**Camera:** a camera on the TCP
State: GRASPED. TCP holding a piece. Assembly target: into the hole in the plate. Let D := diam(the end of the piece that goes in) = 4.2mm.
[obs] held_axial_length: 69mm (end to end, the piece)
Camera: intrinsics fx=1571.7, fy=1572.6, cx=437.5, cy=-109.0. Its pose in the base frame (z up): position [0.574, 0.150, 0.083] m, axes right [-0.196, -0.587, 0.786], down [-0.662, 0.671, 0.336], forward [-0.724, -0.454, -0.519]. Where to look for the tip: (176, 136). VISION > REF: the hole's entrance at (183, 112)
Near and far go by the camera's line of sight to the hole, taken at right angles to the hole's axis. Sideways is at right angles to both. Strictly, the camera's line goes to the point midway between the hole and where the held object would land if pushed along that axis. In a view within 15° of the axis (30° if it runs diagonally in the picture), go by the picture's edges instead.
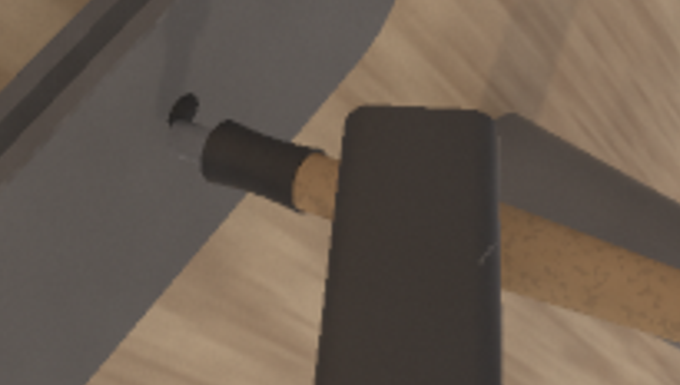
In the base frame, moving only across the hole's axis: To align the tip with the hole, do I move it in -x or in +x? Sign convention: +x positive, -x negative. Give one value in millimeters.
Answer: -0.5
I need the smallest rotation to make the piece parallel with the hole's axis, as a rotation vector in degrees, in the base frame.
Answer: [-9, -4, 0]
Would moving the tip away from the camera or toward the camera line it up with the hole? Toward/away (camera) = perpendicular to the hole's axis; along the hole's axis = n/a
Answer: Away
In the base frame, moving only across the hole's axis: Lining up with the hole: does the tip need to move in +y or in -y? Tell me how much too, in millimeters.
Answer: -y, 3.0 mm
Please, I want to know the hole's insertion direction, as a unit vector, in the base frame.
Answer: [0.00, 0.00, -1.00]
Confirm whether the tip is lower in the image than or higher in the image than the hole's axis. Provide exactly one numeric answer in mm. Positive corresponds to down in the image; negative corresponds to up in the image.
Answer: 2.7
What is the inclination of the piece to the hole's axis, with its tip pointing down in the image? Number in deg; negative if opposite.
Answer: 10
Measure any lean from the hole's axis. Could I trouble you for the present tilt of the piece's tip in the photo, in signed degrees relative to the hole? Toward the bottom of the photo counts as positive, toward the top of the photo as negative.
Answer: +10°
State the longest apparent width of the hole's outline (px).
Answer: 42 px
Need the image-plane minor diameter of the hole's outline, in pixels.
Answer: 24 px
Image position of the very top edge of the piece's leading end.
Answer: (184, 119)
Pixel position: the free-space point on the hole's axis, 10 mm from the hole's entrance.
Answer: (246, 148)
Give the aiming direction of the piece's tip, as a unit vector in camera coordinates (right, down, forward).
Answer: [-0.85, -0.19, 0.49]
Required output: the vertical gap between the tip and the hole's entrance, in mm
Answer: 2.0 mm
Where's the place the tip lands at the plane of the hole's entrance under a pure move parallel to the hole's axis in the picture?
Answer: (164, 129)
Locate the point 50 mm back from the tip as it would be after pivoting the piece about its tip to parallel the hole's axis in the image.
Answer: (537, 351)
